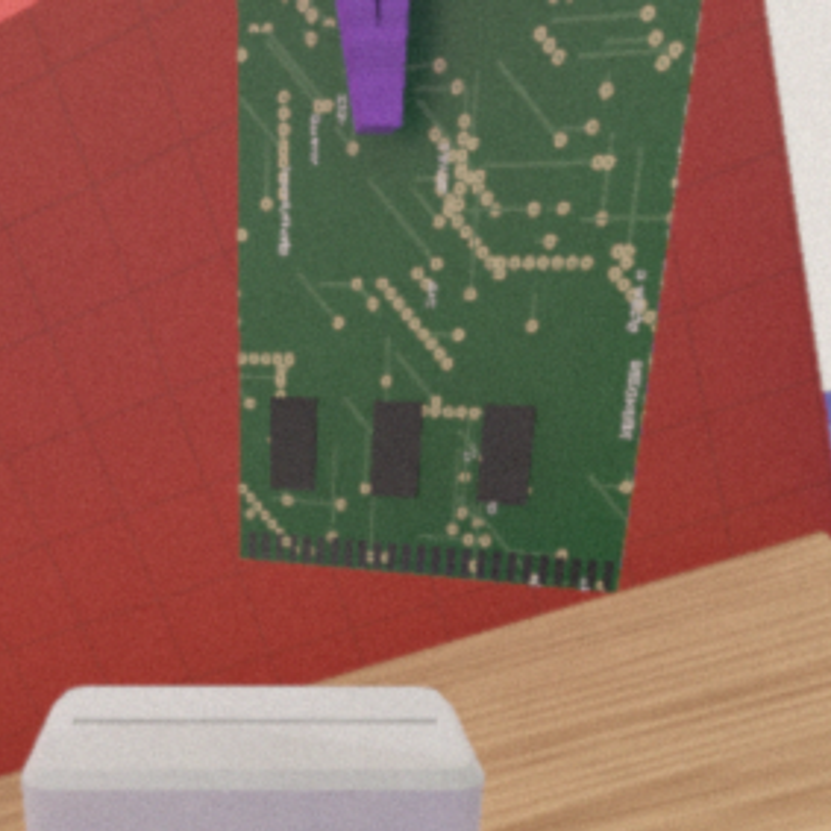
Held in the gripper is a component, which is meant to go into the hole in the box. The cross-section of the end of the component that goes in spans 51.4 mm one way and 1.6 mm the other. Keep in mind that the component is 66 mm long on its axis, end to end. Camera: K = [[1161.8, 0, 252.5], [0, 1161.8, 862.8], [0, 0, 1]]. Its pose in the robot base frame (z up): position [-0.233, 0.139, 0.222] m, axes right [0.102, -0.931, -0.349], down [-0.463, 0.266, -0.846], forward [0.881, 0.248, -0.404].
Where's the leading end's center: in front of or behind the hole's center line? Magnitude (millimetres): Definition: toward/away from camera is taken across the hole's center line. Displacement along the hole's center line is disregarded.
In front, 1.3 mm

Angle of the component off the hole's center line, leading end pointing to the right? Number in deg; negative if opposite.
0.0

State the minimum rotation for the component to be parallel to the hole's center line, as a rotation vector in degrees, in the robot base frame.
[0, 0, 0]

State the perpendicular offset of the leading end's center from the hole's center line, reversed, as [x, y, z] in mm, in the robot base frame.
[0.6, 20.5, 7.6]

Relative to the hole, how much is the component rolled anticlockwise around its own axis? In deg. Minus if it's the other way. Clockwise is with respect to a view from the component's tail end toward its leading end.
-22.8

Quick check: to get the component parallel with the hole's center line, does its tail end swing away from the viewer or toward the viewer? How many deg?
Away, 0.2 deg

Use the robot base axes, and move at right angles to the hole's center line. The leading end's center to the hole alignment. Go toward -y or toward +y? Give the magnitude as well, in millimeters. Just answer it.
+y, 20.5 mm

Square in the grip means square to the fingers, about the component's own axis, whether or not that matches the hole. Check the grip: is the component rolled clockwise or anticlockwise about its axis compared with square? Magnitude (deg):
Clockwise, 25.4 deg

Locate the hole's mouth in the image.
(255, 719)

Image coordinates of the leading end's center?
(419, 574)

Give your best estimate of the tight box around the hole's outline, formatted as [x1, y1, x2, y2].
[73, 717, 438, 722]

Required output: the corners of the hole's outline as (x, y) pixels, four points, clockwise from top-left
(75, 717), (435, 717), (438, 722), (73, 722)

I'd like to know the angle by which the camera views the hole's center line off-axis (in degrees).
70.5 deg

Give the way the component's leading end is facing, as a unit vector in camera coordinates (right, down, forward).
[0.00, 0.89, 0.45]

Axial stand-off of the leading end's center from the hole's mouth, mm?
21.4 mm

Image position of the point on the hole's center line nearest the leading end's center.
(255, 569)

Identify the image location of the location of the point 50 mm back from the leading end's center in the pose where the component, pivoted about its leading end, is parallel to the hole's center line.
(447, 133)

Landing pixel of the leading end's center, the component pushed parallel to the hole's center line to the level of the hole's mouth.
(409, 726)
